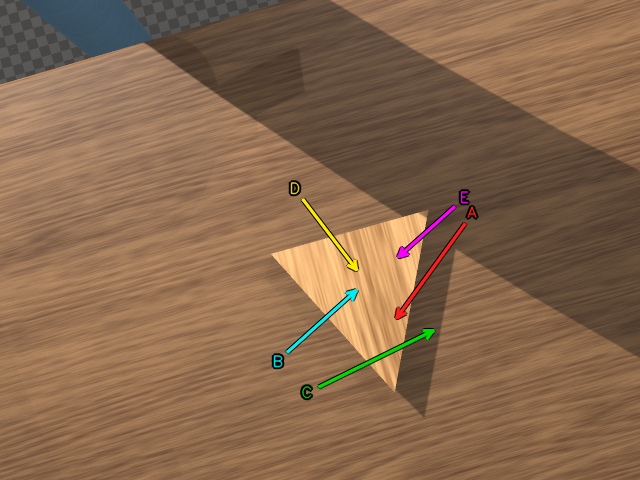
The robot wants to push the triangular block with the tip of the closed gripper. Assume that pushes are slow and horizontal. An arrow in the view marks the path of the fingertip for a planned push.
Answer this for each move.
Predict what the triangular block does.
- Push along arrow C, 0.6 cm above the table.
It slides, and turns counterclockwise by about 50° (seen from above).
